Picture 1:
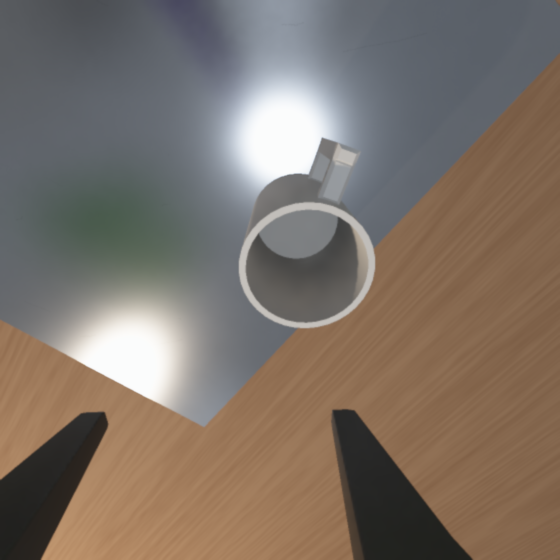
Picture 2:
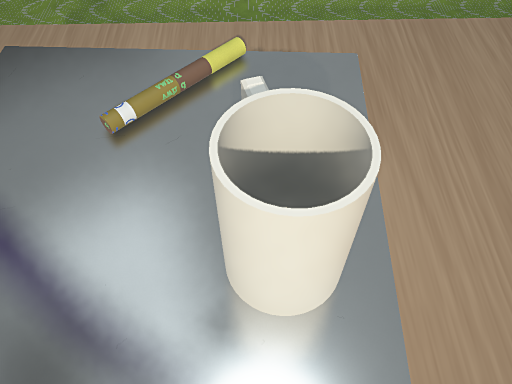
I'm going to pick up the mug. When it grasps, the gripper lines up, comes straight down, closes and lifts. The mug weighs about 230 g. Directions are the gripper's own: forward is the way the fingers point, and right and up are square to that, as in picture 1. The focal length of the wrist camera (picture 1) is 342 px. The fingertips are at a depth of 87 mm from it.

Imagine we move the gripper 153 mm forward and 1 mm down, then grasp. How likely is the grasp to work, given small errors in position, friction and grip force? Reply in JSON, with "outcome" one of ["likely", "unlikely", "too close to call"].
{"outcome": "likely"}

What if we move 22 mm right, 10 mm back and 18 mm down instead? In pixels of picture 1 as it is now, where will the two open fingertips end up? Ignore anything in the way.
[193, 501] and [419, 498]

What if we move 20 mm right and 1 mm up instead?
[184, 415] and [409, 413]

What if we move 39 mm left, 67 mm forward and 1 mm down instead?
[87, 298] and [218, 296]

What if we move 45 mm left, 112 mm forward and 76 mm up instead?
[81, 104] and [206, 103]

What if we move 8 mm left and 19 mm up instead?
[56, 358] and [303, 356]

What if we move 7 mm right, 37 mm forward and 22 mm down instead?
[182, 385] and [332, 383]
